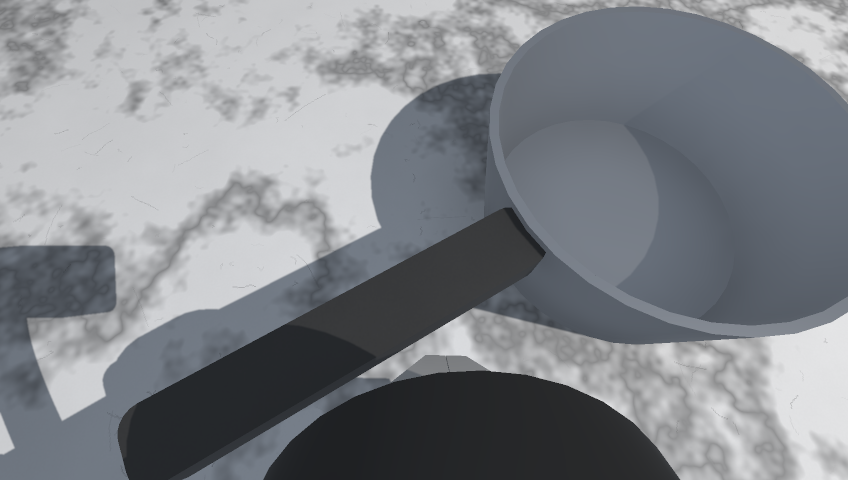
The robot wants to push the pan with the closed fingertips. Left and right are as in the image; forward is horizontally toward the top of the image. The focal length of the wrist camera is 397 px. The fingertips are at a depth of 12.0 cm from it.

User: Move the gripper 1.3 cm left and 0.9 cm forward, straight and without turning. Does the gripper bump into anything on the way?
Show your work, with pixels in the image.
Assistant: Path of the gripper's tip: (445, 361) to (403, 331)
Height above the table: 5.3 cm to 5.3 cm
After 0.7 cm, a finger hits the pan at (406, 341).
Answer: Yes.

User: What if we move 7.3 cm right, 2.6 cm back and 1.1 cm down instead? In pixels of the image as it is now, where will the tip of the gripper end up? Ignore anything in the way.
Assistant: (682, 454)

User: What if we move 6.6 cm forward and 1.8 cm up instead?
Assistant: (444, 148)

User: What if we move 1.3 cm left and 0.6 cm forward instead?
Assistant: (401, 342)
